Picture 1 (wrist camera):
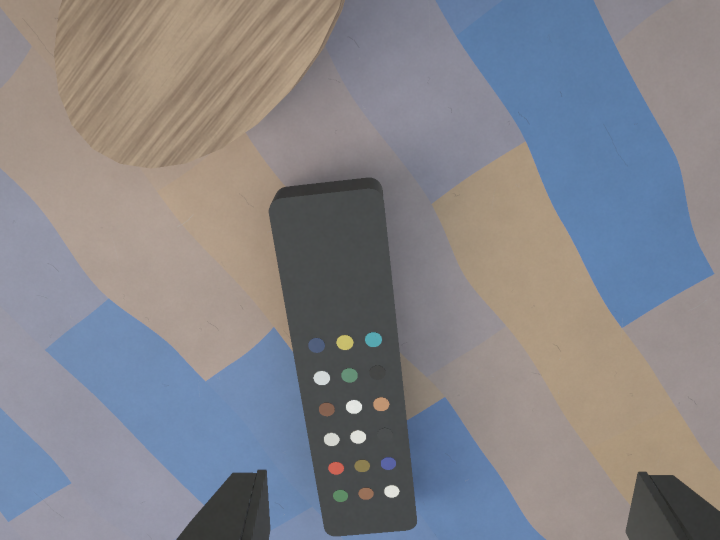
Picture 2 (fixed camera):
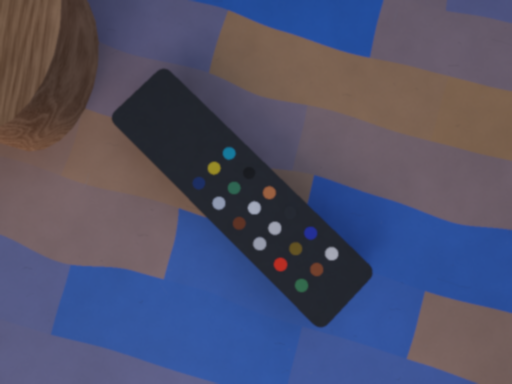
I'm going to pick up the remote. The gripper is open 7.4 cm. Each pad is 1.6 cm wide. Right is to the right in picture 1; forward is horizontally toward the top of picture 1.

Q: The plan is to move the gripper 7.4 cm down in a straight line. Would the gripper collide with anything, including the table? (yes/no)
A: no
